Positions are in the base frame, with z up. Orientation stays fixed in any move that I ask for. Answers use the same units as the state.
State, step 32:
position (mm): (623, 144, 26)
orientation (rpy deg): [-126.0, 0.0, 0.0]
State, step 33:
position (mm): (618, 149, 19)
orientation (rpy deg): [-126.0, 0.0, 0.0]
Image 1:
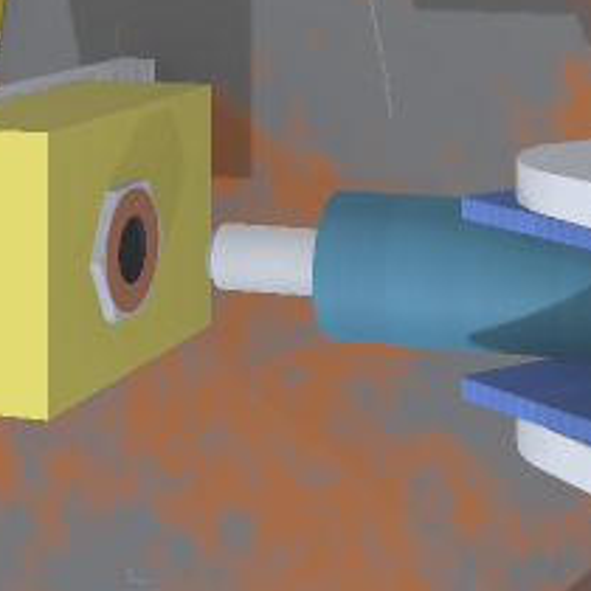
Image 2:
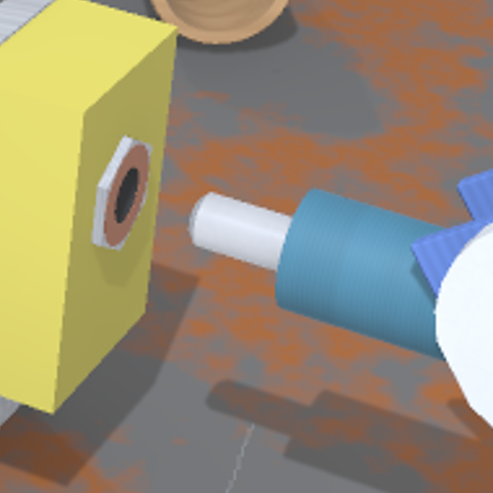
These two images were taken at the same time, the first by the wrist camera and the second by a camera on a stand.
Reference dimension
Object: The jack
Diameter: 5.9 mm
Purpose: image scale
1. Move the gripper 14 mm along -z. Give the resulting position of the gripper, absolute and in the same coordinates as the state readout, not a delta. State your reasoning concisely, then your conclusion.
Now at (618, 149, 19)
Move by (0, 0, -14)
x: 618 + 0 = 618
y: 149 + 0 = 149
z: 19 - 14 = 5
So: (618, 149, 5)

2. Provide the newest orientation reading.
[-126.0, 0.0, 0.0]
